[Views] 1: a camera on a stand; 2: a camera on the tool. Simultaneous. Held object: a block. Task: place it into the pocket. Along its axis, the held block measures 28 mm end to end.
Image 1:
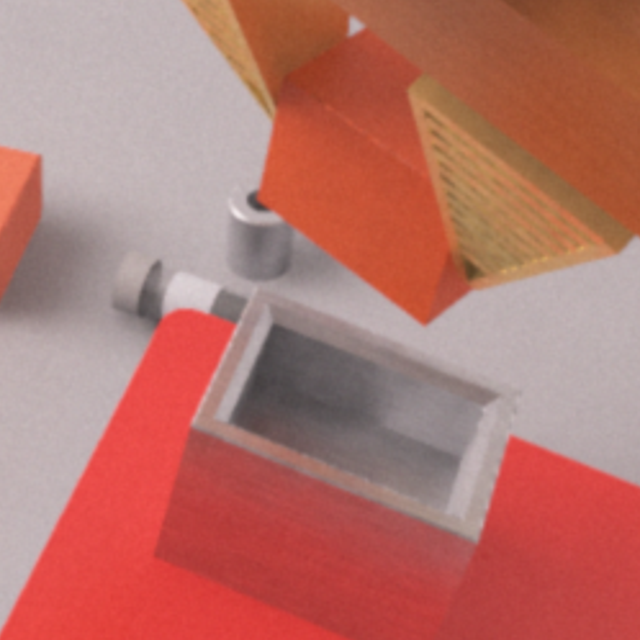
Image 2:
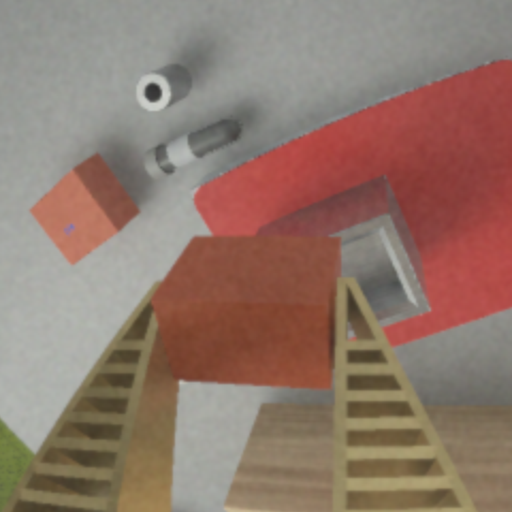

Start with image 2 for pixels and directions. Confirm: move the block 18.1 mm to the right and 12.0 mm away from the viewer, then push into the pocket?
No. Swing the block's rear end 2.6° toward the viewer, pivoting on its leading end. Roll it 24.3° anticlockwise, as seen from its rear end. Then make that move, and push it straight in.

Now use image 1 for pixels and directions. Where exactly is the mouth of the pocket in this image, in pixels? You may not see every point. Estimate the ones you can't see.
[361, 406]

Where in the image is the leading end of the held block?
[381, 231]

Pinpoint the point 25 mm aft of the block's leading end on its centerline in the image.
[412, 119]

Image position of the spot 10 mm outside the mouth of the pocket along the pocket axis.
[376, 366]

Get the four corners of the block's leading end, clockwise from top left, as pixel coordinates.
[256, 200], [343, 143], [508, 262], [424, 328]

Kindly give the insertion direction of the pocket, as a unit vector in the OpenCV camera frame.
[-0.18, 0.76, 0.63]

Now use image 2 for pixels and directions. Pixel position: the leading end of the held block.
[269, 275]

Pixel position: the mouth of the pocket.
[334, 293]

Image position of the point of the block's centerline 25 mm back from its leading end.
[244, 338]

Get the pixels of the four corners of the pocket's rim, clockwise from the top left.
[258, 282], [378, 235], [409, 304], [296, 343]

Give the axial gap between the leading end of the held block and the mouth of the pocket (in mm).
18.5 mm

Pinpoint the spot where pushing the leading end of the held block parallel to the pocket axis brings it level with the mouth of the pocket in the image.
[280, 243]

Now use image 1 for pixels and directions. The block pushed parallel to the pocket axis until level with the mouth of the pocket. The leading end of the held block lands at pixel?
[355, 307]
